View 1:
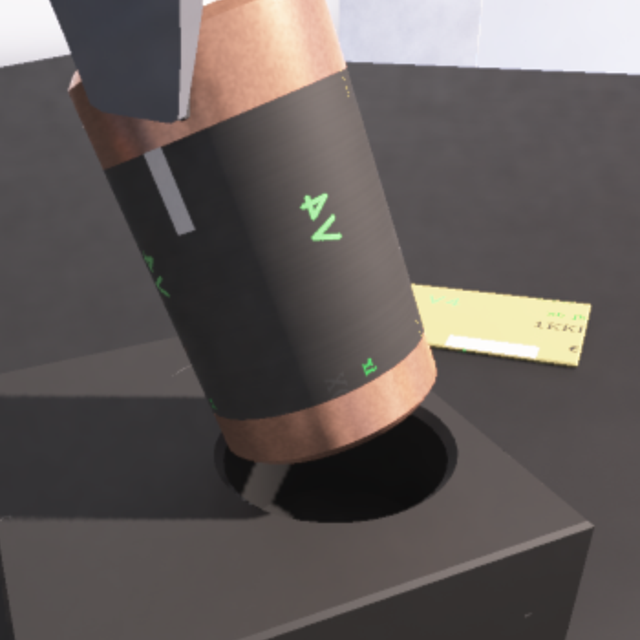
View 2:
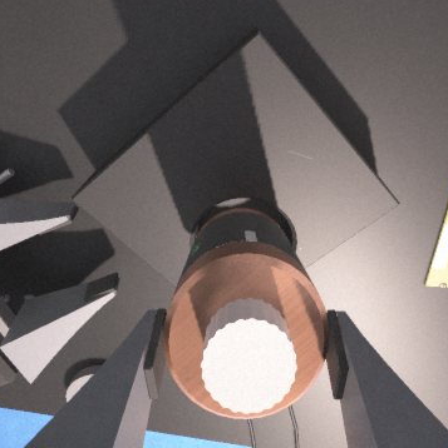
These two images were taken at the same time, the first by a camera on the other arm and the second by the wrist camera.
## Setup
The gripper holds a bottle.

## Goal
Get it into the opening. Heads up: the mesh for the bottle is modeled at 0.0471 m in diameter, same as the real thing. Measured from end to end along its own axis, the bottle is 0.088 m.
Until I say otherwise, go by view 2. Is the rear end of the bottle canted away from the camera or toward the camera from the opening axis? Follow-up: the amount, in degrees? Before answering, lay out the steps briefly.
Leading end at (240, 256)
50 mm back along its center line: (244, 300)
If it were straight, that would be at (239, 345)
The difference has a component of 37.5 px toward the camera
At about 2.2 px/mm, that's 37.5 / 2.2 = 17.0 mm
Its rear end leans asin(17.0 / 50) = 20° that way, so its leading end points away from the camera
=> Toward, 20 degrees
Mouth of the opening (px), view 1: (334, 446)
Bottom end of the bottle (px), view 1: (331, 409)
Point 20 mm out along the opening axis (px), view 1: (334, 366)
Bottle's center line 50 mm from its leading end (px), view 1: (244, 177)
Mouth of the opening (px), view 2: (243, 244)
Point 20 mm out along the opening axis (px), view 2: (243, 270)
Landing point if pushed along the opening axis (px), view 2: (241, 243)
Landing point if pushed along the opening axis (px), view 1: (331, 448)
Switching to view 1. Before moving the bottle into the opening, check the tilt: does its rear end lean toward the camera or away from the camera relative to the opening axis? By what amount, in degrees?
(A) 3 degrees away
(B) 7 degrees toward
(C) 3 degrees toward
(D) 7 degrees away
D
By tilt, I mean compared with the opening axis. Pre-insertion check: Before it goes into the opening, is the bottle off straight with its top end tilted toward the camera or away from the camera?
Its top end is tilted 7° away from the camera.
